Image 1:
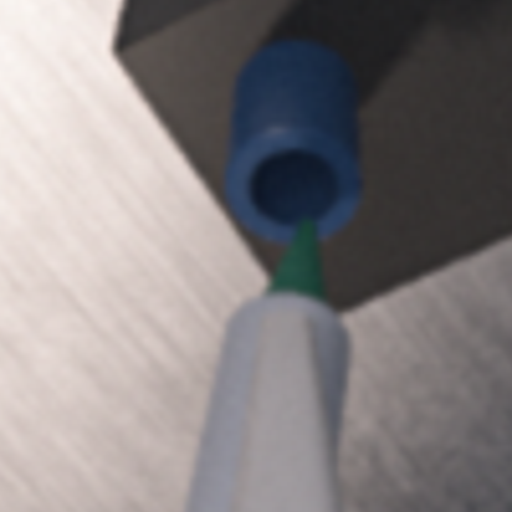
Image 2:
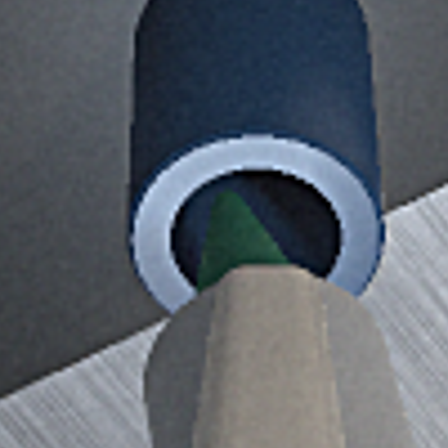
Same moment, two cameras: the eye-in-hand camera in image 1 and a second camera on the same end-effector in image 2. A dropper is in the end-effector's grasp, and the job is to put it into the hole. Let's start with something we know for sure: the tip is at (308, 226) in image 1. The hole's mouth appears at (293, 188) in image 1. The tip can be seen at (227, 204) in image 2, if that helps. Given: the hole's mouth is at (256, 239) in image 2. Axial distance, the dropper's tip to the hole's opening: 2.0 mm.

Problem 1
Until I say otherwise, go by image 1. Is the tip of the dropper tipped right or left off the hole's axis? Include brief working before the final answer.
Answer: Tip at (308, 226)
10 mm back along its center line: (299, 280)
If it were straight, that would be at (308, 273)
The difference has a component of 9.0 px left
At about 8.43 px/mm, that's 9.0 / 8.43 = 1.1 mm
Its tail end leans asin(1.1 / 10) = 6° that way, so its tip points right
So: right
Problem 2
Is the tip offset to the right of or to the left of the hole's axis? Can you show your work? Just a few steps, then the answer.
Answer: Tip at (308, 226), hole at (293, 188)
Gap along the axis ≈ 2.0 mm
Pushed straight in, it lands at (308, 217)
Its miss has a component of 15.5 px right
Scale that way ≈ 8.05 px/mm
Offset = 15.5 / 8.05 = 1.9 mm
So: right
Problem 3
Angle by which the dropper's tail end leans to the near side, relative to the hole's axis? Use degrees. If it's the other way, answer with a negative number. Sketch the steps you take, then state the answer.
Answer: Tip at (308, 226)
10 mm back along its center line: (299, 280)
If it were straight, that would be at (308, 273)
The difference has a component of 7.1 px to the far side
At about 6.97 px/mm, that's 7.1 / 6.97 = 1.0 mm
Its tail end leans asin(1.0 / 10) = 6° that way, so its tip points to the near side
So: -6
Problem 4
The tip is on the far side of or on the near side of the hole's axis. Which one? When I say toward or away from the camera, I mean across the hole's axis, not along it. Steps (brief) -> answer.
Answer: Image 1: tip at (308, 226), hole at (293, 188)
Image 2: tip at (227, 204), hole at (256, 239)
Let g be the gap along the axis, d the offset away from image 1's camera, and s the offset to the right in image 1
s ≈ 1.9 mm
In image 1 it looks 4.6 mm out along the axis: 0.54 g + 0.84 d - 0.01 s = 4.6
In image 2 it looks -2.3 mm out along the axis: 0.59 g - 0.81 d - 0.02 s = -2.3
Solving: g = 2.0 mm, d = 4.2 mm
So: far side
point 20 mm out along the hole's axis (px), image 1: (291, 283)
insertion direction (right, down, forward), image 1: [0.02, -0.44, 0.90]
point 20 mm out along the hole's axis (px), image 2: (260, 437)
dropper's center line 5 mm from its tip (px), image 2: (236, 243)
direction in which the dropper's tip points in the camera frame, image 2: [-0.12, -0.34, 0.93]
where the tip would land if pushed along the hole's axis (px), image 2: (227, 186)
